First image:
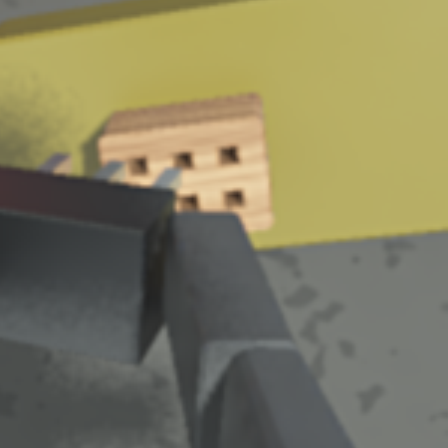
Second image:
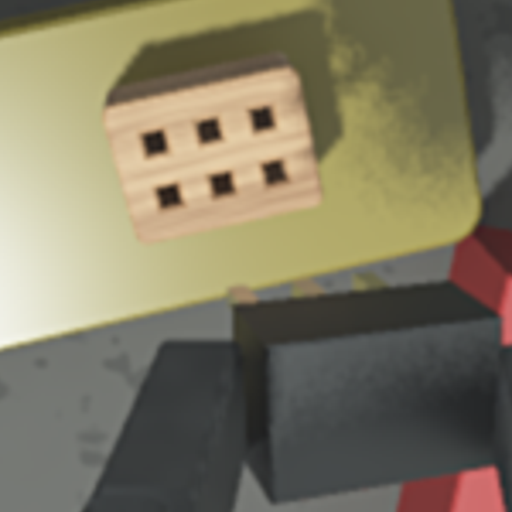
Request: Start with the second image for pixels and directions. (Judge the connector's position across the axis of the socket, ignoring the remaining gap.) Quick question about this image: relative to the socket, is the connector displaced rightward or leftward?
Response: It's displaced rightward.
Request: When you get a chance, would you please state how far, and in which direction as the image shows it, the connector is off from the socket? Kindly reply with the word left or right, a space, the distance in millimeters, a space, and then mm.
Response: right 8 mm
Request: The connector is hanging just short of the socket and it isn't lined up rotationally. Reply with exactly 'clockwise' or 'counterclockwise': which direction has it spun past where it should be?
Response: clockwise
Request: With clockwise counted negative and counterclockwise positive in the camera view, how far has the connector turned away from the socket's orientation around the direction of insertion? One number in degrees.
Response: -11°
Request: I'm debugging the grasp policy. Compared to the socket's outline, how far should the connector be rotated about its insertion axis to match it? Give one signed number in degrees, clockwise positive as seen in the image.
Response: -11°
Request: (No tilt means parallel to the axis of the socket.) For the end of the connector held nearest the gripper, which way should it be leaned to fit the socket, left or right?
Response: left
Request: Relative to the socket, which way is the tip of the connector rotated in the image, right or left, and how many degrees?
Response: Left, 11 degrees
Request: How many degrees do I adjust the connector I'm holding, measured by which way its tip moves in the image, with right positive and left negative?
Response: 11°
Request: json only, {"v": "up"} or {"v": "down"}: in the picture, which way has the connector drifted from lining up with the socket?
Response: {"v": "down"}
